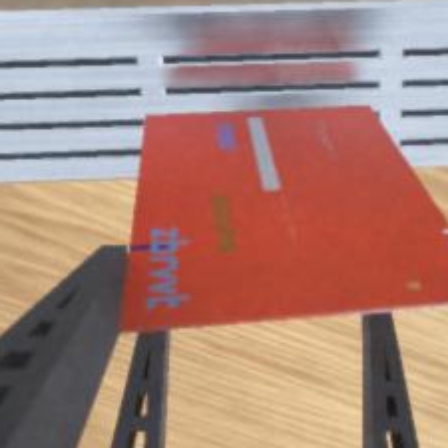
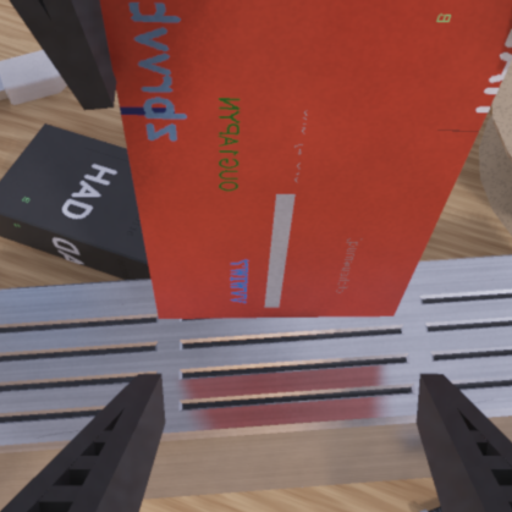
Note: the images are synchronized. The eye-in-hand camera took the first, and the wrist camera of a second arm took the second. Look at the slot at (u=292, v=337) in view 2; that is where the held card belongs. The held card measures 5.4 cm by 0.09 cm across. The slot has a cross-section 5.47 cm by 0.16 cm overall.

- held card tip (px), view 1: (259, 111)
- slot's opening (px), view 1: (272, 89)
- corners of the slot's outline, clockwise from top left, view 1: (167, 89), (375, 82), (375, 88), (168, 95)
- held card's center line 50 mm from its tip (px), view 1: (284, 202)
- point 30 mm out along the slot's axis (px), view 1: (274, 125)
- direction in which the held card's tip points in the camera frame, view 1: [-0.15, -0.43, 0.89]
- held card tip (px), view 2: (278, 316)
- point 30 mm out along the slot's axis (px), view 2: (291, 268)
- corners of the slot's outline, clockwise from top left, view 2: (185, 341), (398, 326), (399, 332), (185, 347)
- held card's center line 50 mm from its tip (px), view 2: (298, 173)
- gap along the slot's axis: 13.5 mm
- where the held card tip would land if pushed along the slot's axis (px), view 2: (279, 344)
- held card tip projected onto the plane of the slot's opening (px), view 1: (259, 95)
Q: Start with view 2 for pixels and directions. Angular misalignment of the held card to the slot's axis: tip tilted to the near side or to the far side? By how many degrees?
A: far side, 2°
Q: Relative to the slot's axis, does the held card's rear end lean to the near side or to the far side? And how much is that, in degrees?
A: near side, 2°
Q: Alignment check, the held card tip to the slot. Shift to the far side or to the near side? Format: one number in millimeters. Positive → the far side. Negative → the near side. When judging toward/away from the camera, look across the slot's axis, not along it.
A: +1.8
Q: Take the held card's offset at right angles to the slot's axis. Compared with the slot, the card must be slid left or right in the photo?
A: Right
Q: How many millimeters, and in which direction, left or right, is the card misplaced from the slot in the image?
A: 3.3 mm, left
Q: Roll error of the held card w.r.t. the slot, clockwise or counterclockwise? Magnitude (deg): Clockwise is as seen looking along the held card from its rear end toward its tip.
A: clockwise, 1°
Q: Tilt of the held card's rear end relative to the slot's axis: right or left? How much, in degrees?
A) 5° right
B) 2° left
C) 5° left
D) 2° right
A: A
